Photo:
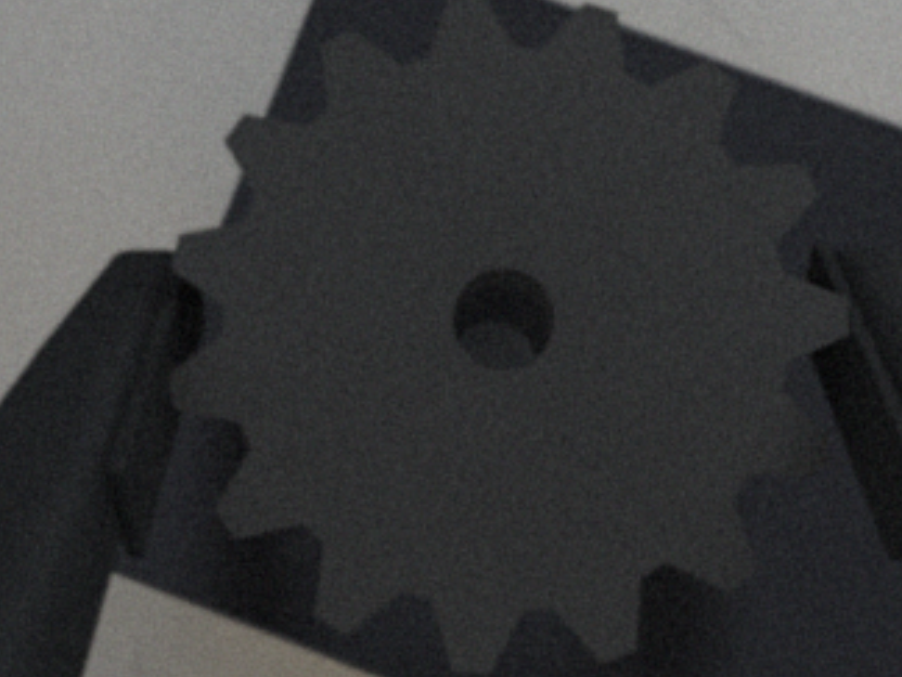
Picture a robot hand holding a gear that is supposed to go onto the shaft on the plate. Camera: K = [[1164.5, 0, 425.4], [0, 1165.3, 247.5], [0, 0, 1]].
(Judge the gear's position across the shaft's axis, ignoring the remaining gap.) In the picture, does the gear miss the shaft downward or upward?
It misses upward in the picture.
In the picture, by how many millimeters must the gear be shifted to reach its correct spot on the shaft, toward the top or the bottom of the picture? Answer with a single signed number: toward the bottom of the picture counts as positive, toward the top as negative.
+2.6 mm
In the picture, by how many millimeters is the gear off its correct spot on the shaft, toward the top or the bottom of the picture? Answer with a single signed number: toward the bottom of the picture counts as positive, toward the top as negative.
-2.6 mm
